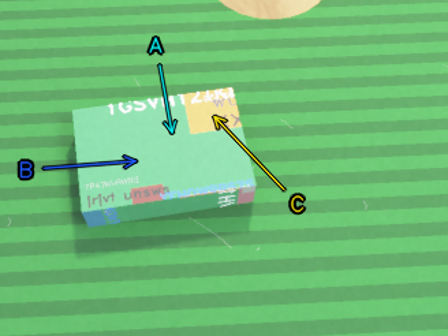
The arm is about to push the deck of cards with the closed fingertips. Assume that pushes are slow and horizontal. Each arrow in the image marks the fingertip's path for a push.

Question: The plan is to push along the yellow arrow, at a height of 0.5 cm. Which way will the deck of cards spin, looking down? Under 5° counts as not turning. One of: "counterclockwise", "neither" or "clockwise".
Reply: counterclockwise
